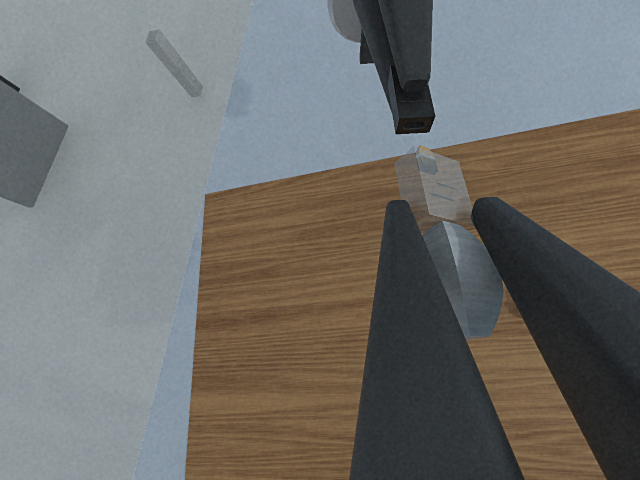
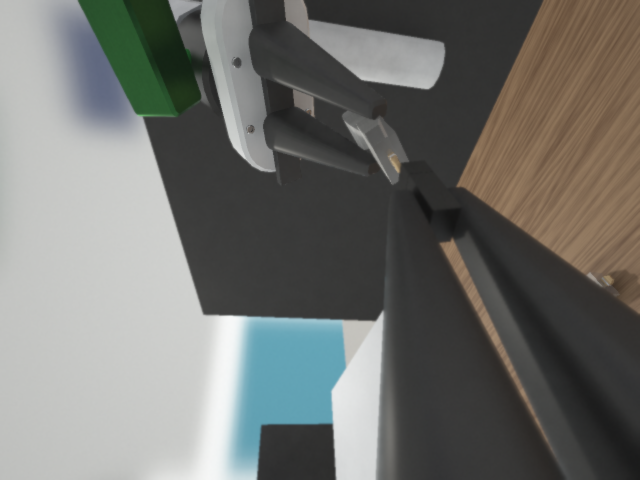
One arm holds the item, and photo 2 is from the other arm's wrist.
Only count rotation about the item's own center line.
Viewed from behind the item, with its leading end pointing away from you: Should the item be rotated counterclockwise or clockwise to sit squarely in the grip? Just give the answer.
Counterclockwise

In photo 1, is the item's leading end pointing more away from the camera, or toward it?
Away

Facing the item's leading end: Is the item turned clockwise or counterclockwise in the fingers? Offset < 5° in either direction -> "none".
Counterclockwise

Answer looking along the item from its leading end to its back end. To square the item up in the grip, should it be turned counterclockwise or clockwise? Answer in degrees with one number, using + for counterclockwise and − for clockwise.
-29
